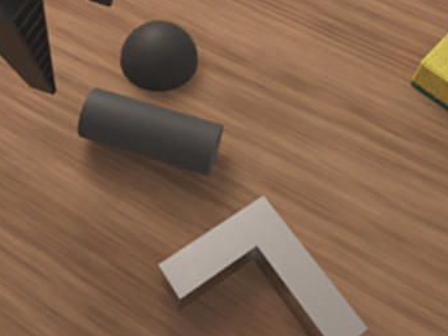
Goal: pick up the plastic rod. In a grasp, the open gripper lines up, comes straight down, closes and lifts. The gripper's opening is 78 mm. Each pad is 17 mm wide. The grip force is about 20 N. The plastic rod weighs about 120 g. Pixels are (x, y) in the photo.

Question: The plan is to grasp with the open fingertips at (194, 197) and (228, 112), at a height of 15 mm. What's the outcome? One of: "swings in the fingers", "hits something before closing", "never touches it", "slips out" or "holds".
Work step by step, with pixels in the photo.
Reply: Way in: clear.
The fingers overlap it by 26 mm from their tips.
Width at the pads: 40 mm
Once gripped, the pads press on it head-on.
Weight: about 120 g
Center of mass: (151, 131), 49 mm horizontally from the middle of where it's gripped
The pads can hold that.
Answer: holds
